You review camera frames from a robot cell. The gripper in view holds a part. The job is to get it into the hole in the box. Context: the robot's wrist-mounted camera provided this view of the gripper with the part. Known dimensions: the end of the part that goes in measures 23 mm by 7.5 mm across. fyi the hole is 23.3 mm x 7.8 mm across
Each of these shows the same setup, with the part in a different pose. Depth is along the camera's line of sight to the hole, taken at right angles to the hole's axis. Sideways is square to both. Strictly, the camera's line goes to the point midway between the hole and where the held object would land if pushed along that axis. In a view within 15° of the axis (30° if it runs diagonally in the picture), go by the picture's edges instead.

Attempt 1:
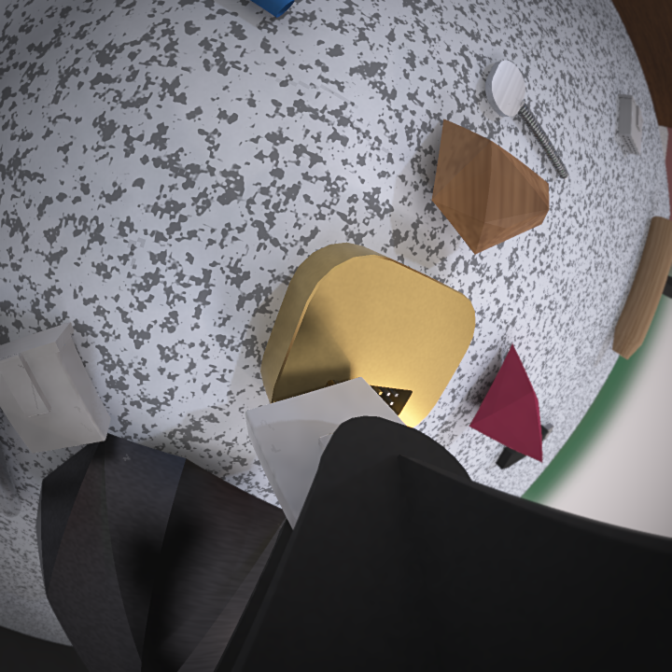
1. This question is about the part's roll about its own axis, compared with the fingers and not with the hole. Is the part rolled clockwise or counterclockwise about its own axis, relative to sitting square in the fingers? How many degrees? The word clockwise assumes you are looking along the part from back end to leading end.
21.7° counterclockwise
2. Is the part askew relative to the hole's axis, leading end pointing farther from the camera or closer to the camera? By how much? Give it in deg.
8.0° closer
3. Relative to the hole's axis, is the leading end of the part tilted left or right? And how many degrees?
4.2° left
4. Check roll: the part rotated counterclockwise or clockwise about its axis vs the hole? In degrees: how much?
21.5° counterclockwise
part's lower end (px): (306, 406)

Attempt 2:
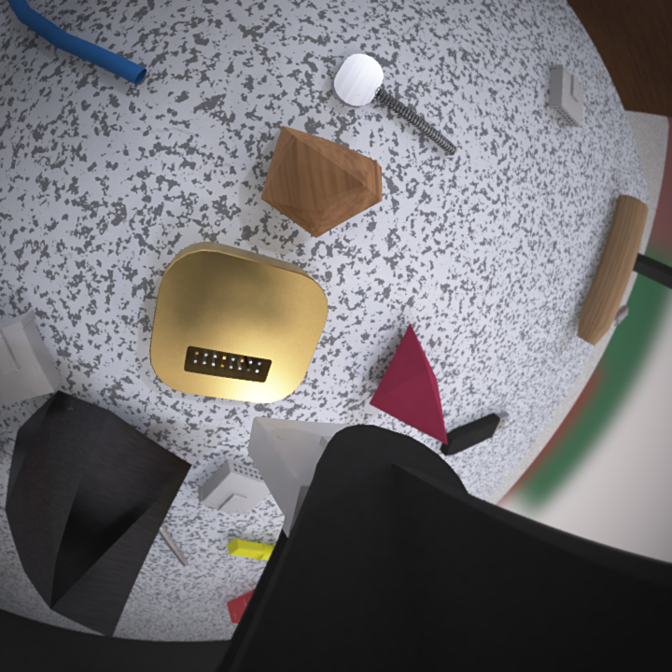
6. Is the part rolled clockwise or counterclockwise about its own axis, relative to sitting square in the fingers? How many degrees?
0.0°
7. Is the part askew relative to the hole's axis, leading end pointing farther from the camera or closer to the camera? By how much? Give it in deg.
17.4° farther
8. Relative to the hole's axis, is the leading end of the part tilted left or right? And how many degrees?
9.6° left
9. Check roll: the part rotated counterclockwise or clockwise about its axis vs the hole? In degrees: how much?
1.5° clockwise
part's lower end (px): (305, 438)

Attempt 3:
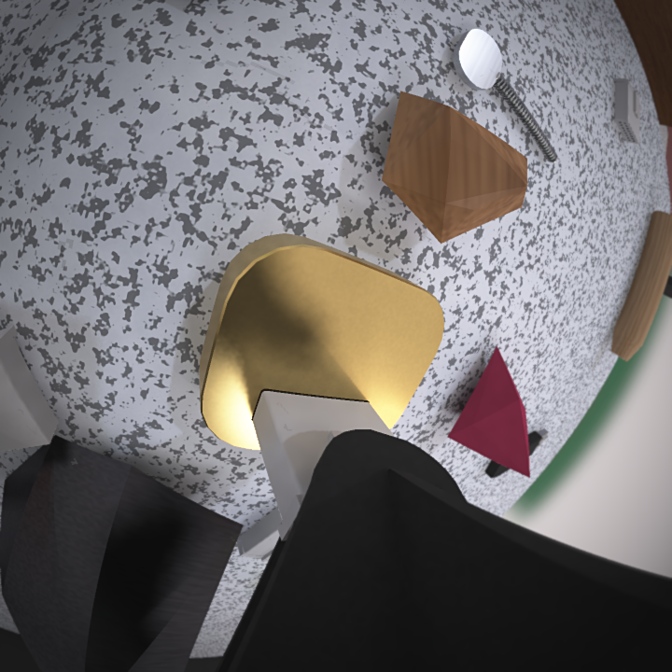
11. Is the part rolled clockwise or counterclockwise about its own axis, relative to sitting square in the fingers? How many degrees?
0.0°
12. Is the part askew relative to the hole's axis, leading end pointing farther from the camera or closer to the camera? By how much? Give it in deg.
0.0°
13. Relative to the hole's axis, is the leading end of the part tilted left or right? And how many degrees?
0.0°
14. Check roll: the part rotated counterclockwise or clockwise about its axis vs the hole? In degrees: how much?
0.0°
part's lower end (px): (314, 412)
